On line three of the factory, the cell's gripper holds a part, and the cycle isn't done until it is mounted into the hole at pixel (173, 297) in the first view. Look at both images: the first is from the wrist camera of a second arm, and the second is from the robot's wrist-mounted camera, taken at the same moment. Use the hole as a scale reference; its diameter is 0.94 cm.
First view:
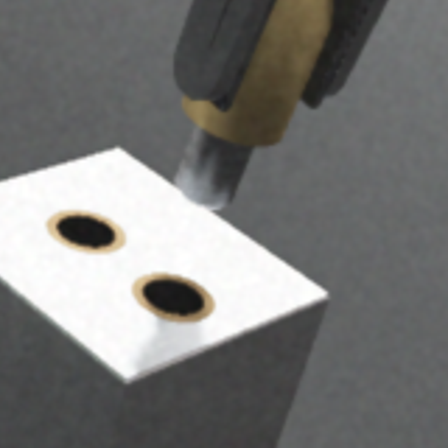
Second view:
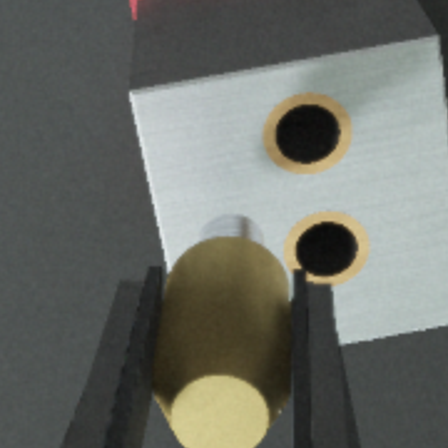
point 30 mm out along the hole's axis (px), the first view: (224, 114)
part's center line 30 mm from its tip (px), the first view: (272, 18)
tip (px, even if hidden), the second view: (231, 239)
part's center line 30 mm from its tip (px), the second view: (223, 366)
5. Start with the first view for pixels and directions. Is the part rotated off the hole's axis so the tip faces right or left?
left
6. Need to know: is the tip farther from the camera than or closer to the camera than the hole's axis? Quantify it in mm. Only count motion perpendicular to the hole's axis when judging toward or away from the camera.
farther, 16 mm
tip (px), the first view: (200, 197)
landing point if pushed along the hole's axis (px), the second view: (228, 209)
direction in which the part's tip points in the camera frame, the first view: [-0.27, 0.76, 0.59]
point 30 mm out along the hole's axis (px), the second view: (336, 246)
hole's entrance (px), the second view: (307, 134)
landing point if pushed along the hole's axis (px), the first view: (187, 242)
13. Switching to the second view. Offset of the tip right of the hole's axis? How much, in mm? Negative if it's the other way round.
-13
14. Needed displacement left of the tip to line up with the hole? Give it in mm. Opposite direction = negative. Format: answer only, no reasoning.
-13
